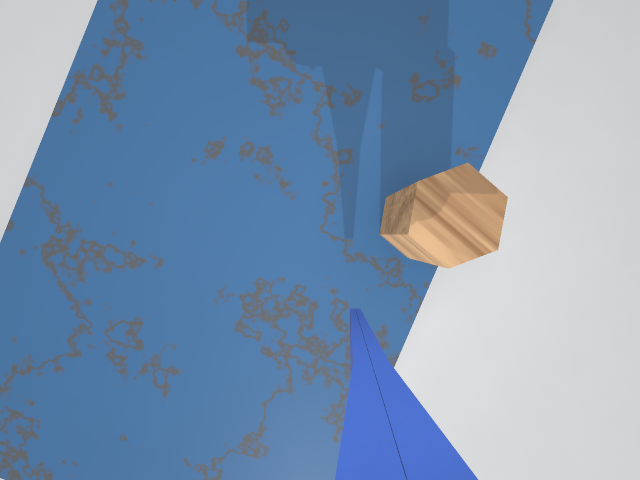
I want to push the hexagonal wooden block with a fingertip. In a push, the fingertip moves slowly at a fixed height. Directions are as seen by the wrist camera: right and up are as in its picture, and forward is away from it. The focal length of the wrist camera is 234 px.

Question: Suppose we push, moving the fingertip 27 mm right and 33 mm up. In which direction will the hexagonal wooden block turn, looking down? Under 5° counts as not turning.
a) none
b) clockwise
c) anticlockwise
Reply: a
